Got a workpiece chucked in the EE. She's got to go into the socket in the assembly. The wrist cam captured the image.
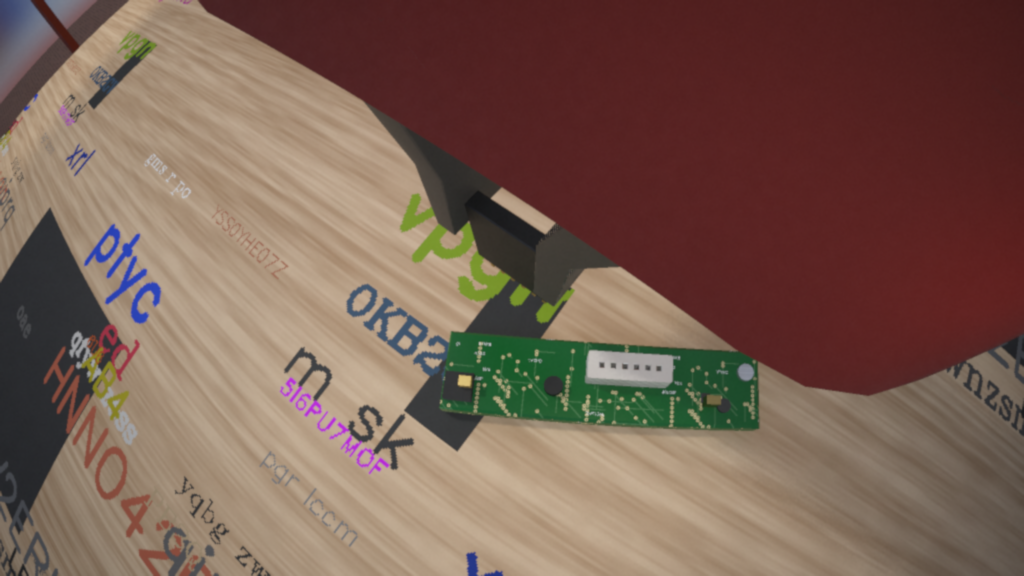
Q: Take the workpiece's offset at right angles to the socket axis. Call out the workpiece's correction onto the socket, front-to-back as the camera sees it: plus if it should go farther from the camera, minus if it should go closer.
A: -11.0 mm

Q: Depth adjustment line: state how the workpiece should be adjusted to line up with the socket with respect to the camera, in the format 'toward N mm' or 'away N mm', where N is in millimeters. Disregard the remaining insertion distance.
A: toward 11.0 mm

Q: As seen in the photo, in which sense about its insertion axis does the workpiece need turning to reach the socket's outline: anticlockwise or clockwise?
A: anticlockwise

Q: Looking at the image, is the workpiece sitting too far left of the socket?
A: Yes

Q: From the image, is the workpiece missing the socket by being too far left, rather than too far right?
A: Yes

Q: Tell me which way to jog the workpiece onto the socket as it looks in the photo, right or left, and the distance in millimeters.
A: Right, 35.3 millimeters
